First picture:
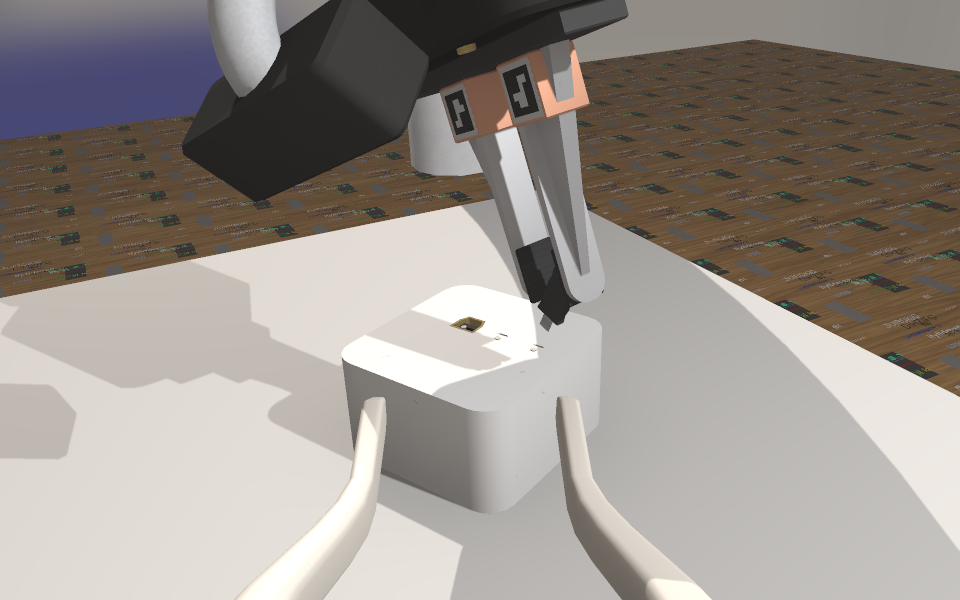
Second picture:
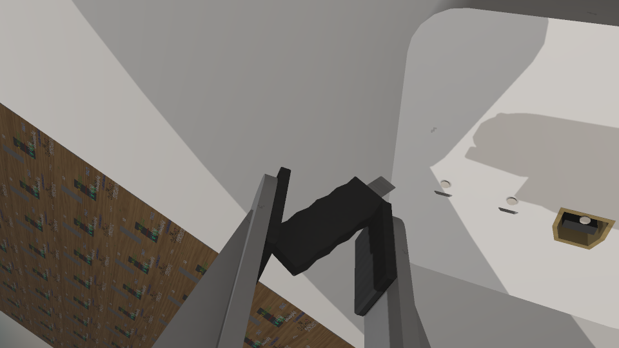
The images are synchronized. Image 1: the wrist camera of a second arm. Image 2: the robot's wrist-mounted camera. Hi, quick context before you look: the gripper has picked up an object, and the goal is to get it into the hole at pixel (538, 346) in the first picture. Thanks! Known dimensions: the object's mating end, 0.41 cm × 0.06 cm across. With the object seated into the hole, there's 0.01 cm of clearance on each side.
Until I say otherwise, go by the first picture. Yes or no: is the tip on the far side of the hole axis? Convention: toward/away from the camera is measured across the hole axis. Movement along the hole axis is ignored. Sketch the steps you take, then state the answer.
The first picture: tip at (544, 327), hole at (538, 346)
The second picture: tip at (388, 182), hole at (443, 194)
Let g be the gap along the axis, d the offset away from the first picture's camera, and s the offset to the right in the first picture
s ≈ 1.9 mm
In the first picture it looks 5.7 mm out along the axis: 0.88 g + 0.48 d = 5.7
In the second picture it looks -11.0 mm across the axis (right is positive): 0.61 d - 0.79 s = -11.0
Solving: g = 15.0 mm, d = -15.6 mm
Final answer: No

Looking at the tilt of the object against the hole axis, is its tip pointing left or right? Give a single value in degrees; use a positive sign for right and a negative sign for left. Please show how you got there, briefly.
Tip at (544, 327)
10 mm back along its center line: (554, 304)
If it were straight, that would be at (544, 298)
The difference has a component of 10.4 px right
At about 3.29 px/mm, that's 10.4 / 3.29 = 3.2 mm
Its tail end leans asin(3.2 / 10) = 19° that way, so its tip points left
Final answer: -19

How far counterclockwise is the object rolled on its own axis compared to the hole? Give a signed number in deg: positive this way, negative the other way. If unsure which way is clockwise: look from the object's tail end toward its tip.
-10

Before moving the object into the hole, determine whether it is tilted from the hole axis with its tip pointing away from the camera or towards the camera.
Away

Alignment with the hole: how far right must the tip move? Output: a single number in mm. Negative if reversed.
-1.9

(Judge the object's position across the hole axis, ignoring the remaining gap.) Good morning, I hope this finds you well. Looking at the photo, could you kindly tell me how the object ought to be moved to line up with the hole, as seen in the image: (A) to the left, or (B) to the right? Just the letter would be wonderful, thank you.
A
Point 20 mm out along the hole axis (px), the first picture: (538, 292)
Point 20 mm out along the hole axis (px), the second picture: (423, 252)
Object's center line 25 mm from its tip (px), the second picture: (296, 243)
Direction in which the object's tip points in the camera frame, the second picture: [0.74, -0.42, 0.53]
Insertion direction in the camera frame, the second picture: [0.41, -0.58, 0.70]
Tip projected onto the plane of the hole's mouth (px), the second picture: (407, 143)
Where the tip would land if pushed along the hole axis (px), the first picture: (544, 369)

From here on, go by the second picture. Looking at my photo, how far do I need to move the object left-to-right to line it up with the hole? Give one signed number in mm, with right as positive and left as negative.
+11.9 mm

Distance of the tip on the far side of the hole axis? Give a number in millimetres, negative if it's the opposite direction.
-10.3
